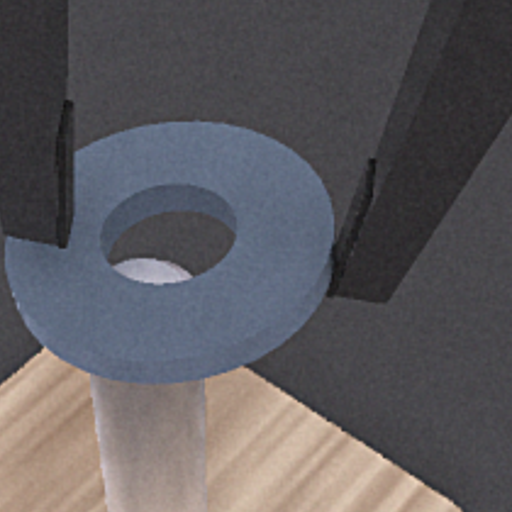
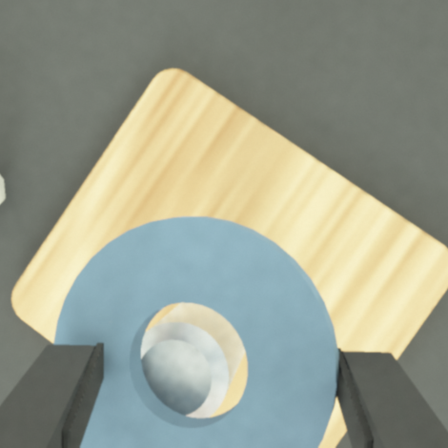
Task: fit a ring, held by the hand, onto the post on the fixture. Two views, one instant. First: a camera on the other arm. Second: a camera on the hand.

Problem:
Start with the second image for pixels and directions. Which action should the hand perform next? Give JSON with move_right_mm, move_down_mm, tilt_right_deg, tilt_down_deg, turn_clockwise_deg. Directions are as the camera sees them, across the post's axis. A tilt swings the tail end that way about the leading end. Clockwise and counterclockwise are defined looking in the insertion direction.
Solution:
{"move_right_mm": -3.4, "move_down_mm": 3.3, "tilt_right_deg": 7, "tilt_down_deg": 0, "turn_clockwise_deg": 0}
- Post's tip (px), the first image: (141, 291)
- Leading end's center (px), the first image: (173, 258)
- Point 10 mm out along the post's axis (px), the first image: (136, 228)
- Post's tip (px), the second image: (173, 378)
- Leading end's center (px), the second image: (196, 357)
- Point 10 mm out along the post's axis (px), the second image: (157, 400)
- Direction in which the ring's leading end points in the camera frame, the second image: [0.26, 0.04, 0.96]
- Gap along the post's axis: 2 mm
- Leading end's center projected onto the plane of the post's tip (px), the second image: (199, 353)
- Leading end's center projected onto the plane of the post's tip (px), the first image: (174, 272)
